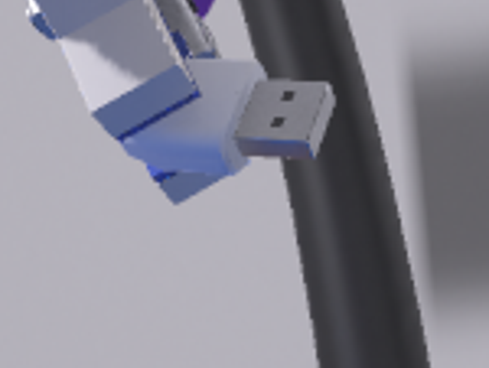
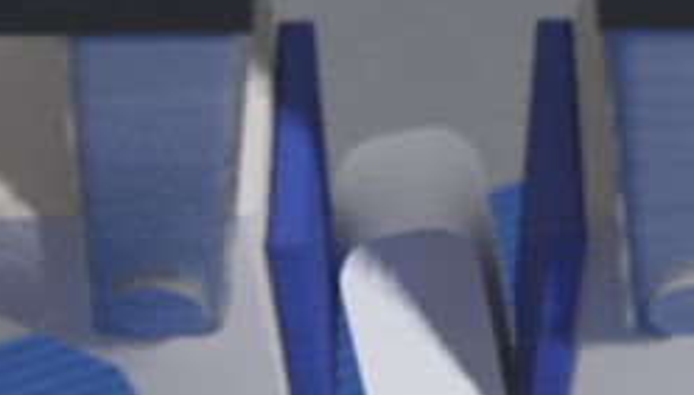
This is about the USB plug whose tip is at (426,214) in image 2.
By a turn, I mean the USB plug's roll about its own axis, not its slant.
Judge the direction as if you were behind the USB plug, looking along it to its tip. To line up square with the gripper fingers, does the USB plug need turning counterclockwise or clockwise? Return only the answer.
Clockwise
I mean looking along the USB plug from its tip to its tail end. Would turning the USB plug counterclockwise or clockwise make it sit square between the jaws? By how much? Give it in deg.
Counterclockwise, 11°
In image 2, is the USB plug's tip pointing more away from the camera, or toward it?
Away
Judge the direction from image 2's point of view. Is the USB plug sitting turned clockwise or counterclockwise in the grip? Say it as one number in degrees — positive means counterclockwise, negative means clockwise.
11
